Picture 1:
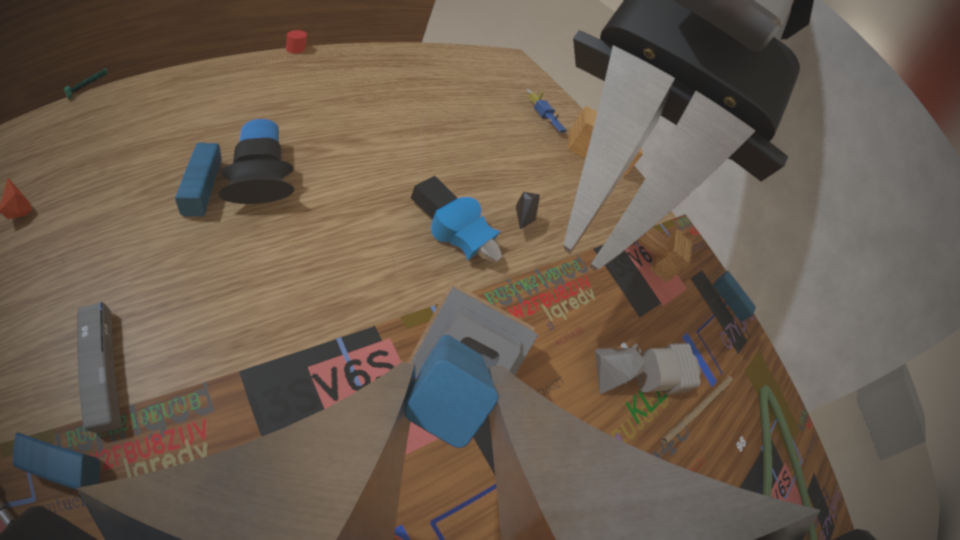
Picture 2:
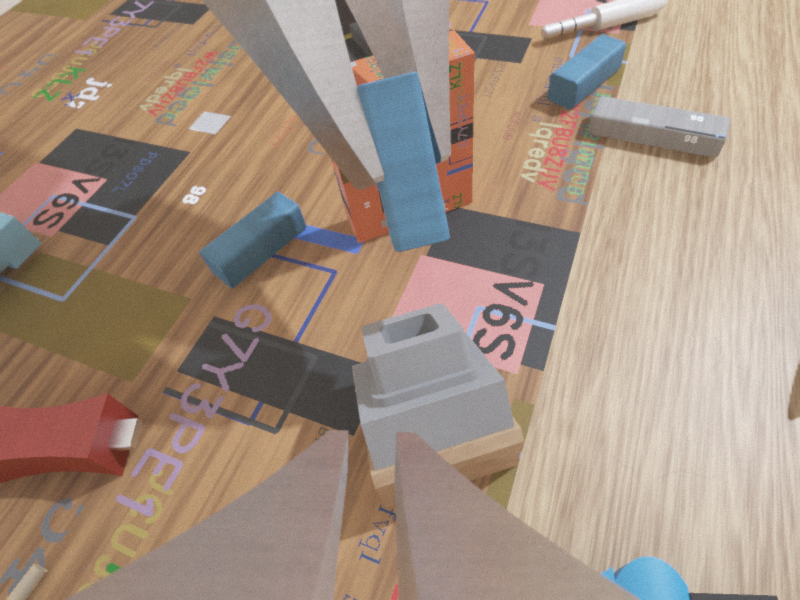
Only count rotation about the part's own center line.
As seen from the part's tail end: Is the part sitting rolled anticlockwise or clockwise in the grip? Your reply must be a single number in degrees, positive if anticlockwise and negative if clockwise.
-31
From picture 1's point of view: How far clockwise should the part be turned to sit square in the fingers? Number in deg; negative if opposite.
-31
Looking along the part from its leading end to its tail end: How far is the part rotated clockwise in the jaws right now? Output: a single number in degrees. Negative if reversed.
-31
